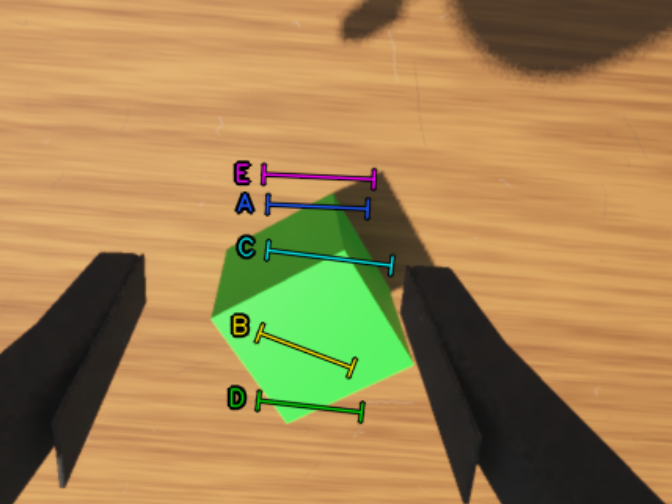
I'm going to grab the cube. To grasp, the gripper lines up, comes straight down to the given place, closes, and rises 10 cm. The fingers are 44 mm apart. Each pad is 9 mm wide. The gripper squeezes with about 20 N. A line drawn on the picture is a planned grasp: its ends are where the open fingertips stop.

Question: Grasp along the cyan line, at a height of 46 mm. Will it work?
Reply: No.
